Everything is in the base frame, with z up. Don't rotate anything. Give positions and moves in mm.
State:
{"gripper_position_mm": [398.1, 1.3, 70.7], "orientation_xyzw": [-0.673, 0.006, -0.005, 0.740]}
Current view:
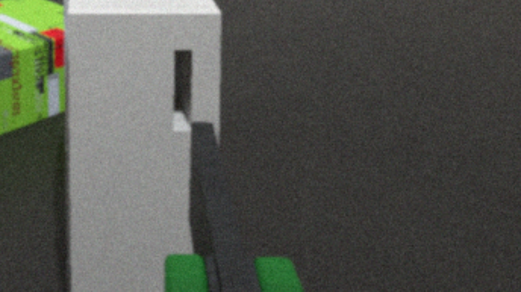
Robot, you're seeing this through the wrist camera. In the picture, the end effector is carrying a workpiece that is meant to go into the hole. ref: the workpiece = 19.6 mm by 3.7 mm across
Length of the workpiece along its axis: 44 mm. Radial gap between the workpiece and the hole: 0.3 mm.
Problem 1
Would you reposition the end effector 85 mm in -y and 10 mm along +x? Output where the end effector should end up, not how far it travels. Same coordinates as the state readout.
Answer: [408.1, -83.7, 70.7]

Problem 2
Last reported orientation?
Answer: [-0.673, 0.006, -0.005, 0.740]
